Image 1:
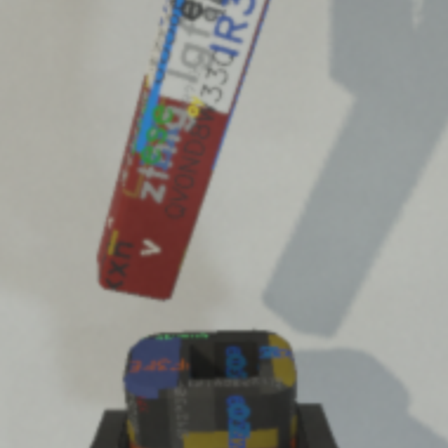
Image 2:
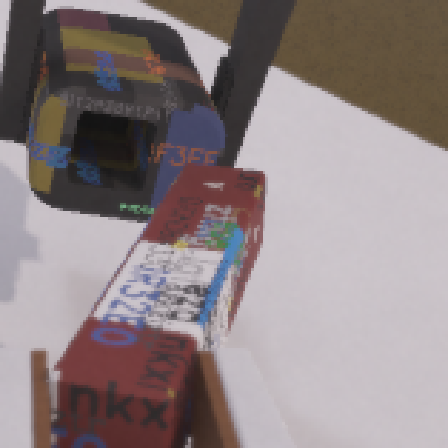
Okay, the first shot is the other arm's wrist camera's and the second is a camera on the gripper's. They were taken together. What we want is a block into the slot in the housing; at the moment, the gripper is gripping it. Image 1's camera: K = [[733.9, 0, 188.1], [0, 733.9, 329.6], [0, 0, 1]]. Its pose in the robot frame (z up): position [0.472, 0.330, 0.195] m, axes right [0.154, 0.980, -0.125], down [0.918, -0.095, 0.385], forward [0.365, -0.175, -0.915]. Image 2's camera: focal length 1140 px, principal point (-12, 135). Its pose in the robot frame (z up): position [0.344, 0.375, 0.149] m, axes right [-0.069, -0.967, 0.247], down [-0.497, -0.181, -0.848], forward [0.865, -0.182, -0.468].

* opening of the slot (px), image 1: (224, 359)
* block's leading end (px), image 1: (132, 279)
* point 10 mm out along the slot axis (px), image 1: (223, 320)
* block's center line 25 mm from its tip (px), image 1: (164, 170)
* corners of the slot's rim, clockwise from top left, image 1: (189, 343), (257, 340), (261, 377), (188, 379)
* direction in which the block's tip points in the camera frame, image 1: [-0.29, 0.82, 0.49]
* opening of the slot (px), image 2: (111, 152)
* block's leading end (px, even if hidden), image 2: (223, 204)
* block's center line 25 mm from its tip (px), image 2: (198, 255)
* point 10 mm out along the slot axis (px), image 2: (115, 172)
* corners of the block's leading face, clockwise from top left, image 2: (188, 165), (263, 174), (257, 243), (184, 233)
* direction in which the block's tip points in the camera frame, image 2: [0.35, -0.28, 0.89]
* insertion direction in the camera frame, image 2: [0.02, -0.38, 0.93]
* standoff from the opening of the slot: 22 mm
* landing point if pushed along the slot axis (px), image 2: (204, 158)
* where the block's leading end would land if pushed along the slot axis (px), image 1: (140, 366)

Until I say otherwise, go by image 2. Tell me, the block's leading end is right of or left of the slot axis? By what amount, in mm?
18 mm right

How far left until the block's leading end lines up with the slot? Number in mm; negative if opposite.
18

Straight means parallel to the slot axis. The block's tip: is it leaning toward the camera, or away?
away

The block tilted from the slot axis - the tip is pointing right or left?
right

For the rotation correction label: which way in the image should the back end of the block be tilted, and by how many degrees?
Right, 17°

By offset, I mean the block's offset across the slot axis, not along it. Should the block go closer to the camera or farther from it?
Closer

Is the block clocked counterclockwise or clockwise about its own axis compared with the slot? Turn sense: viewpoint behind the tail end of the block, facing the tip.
counterclockwise

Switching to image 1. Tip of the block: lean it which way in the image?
Right

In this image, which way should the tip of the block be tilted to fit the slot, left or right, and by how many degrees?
Right, 20 degrees
